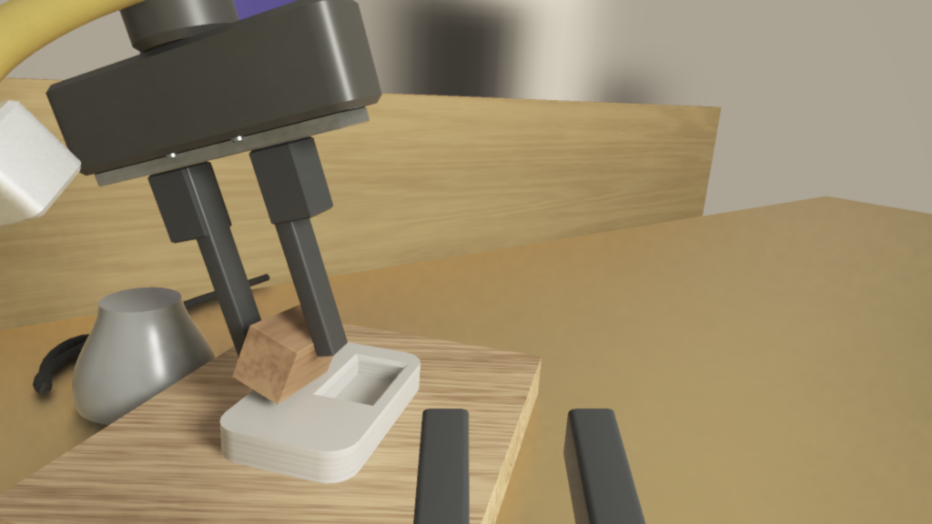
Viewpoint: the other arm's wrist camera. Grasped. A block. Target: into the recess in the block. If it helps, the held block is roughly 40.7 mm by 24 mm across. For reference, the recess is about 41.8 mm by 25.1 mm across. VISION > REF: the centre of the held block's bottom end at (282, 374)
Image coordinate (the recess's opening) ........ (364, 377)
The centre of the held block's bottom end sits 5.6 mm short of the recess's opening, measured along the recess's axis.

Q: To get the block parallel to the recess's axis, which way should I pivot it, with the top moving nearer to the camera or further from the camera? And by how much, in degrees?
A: further, 6°

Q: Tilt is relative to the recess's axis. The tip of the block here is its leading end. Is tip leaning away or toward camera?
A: away

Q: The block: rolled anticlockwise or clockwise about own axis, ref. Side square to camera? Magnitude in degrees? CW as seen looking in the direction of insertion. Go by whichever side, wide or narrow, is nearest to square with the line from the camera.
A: clockwise, 24°

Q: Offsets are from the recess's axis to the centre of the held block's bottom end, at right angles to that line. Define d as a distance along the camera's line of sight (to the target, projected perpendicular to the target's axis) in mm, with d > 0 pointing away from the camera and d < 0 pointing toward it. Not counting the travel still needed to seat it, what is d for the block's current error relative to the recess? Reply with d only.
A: -4.6

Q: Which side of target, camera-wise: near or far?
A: Near.

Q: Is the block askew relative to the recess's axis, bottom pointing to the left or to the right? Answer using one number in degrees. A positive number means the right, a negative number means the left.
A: -19

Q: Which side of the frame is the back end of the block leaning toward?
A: Right

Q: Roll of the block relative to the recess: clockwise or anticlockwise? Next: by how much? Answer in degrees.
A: clockwise, 4°

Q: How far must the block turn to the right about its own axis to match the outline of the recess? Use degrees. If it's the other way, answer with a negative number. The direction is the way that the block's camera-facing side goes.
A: 4

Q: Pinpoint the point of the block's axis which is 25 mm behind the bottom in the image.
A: (299, 328)

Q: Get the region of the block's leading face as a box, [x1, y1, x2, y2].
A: [232, 348, 326, 405]

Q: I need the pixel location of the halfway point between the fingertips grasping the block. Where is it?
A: (293, 354)

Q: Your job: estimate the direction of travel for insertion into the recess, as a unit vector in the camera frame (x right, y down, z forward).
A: [-0.06, 0.96, 0.28]

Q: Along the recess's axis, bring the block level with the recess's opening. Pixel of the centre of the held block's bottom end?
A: (282, 385)
